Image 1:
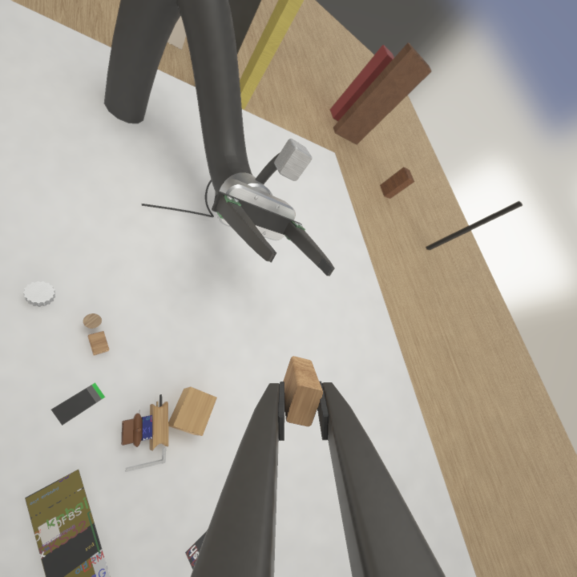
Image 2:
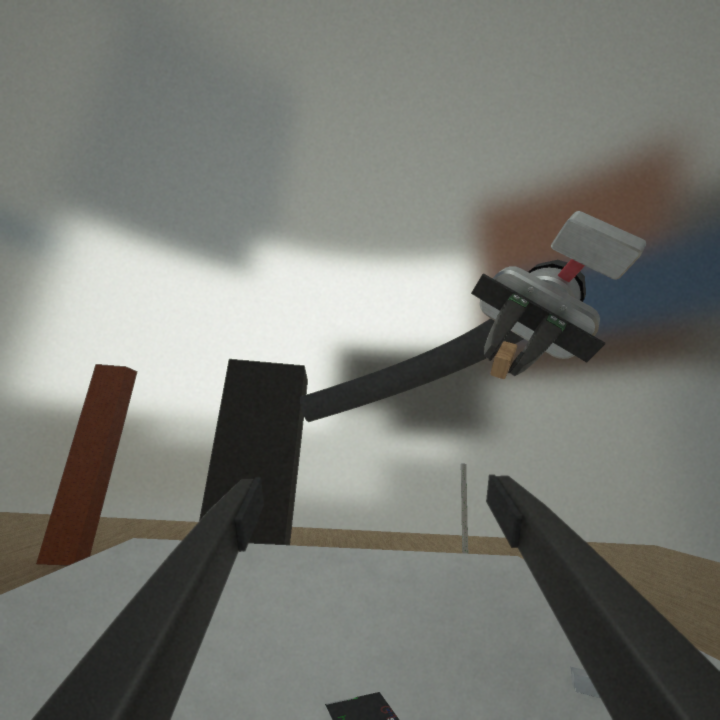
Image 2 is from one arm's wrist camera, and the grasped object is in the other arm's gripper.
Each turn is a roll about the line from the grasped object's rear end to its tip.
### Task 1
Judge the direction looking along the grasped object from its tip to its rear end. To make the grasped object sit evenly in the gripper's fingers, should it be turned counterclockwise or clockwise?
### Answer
clockwise

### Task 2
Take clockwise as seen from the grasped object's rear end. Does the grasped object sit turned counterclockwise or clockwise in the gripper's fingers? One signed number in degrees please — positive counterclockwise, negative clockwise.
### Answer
-17.7

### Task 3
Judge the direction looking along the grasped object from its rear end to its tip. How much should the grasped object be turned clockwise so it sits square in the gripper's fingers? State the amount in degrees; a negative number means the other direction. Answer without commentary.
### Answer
-17.7

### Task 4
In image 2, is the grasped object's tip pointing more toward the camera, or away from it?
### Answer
toward

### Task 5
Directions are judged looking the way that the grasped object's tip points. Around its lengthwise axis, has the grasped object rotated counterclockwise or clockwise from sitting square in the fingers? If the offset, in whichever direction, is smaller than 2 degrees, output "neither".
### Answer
clockwise
